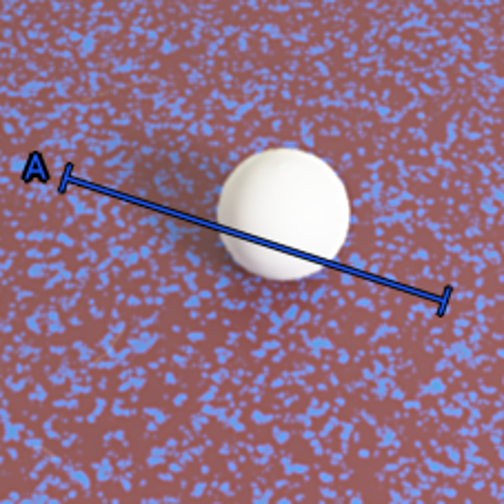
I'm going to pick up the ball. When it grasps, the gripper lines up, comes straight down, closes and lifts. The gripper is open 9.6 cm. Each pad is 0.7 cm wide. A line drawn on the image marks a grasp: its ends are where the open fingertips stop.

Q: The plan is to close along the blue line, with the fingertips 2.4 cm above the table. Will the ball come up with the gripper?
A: No.
